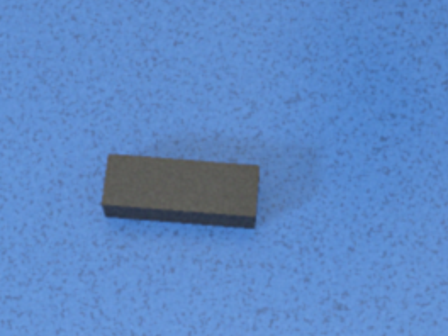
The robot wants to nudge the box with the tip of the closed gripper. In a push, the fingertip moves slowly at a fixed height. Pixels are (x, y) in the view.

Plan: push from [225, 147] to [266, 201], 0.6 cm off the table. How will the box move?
It slides, and turns clockwise by about 25° (seen from above).
